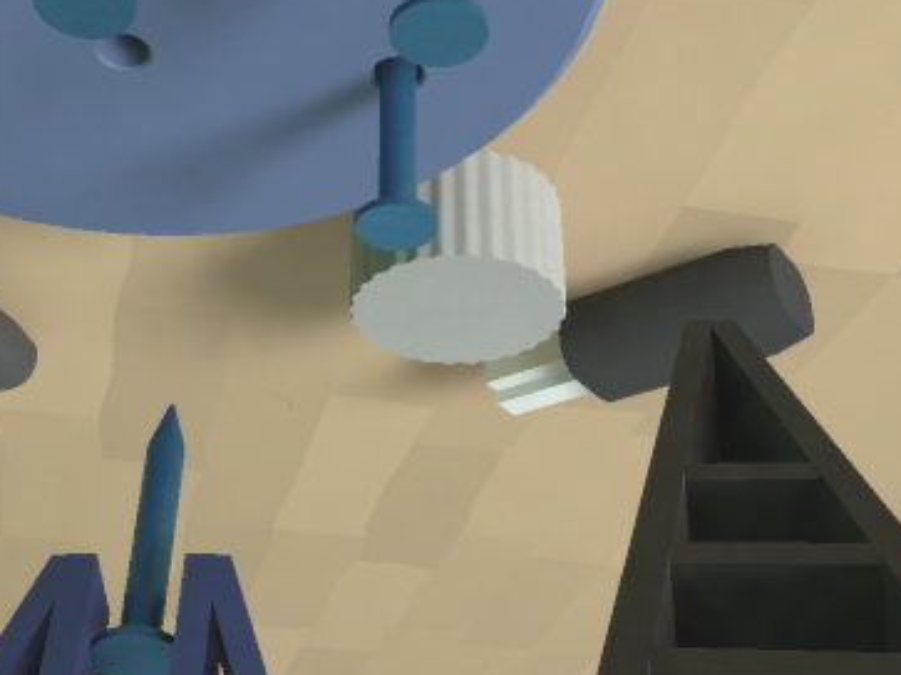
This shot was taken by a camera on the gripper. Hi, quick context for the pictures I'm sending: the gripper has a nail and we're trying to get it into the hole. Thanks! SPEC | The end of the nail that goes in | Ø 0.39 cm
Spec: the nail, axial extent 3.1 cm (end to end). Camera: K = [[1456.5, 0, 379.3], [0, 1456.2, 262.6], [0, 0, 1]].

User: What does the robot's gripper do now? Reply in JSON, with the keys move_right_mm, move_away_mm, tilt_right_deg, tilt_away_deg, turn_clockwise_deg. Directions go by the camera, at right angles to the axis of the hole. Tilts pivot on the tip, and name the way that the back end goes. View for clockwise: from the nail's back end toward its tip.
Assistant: {"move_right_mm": -9.4, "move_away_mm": -14.0, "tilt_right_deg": 2, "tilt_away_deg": 15, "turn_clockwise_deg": 0}
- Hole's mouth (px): [123, 52]
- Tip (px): [172, 405]
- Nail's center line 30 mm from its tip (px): [137, 656]
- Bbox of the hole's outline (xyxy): [98, 35, 149, 69]
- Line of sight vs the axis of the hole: 50°
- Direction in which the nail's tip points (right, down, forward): [0.00, -0.67, 0.74]
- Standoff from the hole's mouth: 35 mm
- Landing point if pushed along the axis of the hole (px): [198, 140]
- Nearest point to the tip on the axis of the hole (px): [85, 330]
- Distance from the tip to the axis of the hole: 17 mm
